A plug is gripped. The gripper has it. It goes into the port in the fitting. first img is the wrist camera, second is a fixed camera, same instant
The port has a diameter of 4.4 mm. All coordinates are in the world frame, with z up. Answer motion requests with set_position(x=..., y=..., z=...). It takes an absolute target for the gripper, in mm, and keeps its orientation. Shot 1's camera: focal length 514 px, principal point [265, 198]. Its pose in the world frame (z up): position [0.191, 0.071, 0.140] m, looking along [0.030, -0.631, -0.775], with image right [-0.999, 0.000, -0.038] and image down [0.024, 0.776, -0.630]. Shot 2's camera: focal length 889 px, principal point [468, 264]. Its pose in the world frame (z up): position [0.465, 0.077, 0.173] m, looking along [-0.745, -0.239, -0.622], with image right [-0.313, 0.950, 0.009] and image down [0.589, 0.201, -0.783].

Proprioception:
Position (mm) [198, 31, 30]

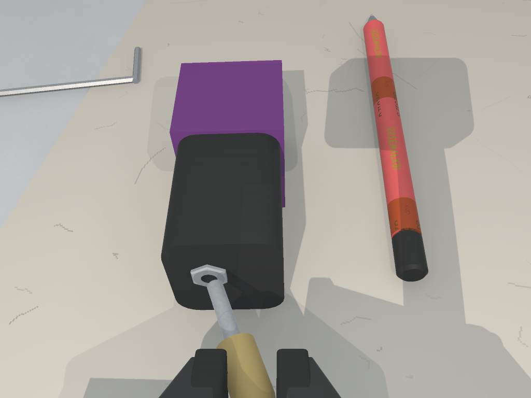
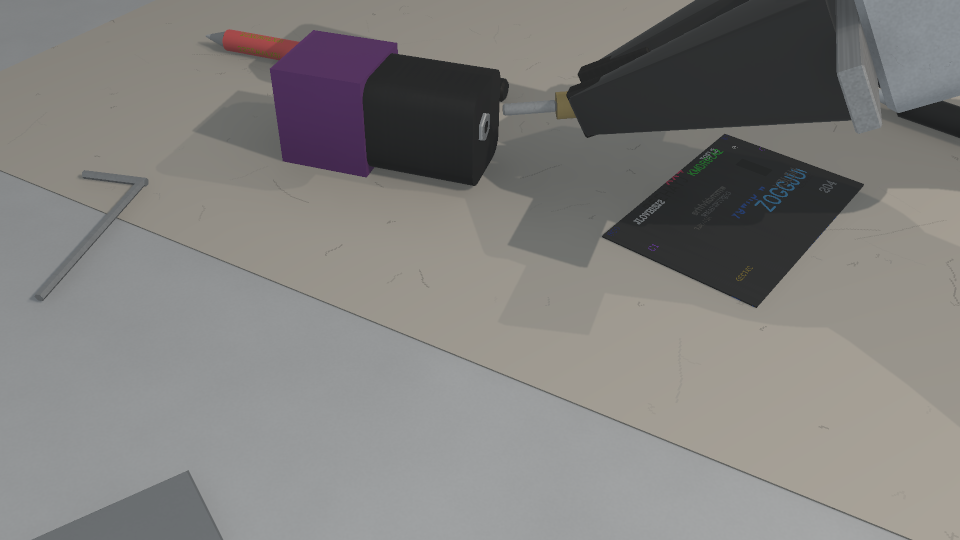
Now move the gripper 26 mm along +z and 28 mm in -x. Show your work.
Now at [198, 31, 30]
Move by [-28, 0, 26]
x: 198 - 28 = 170
y: 31 + 0 = 31
z: 30 + 26 = 56
So: set_position(x=170, y=31, z=56)
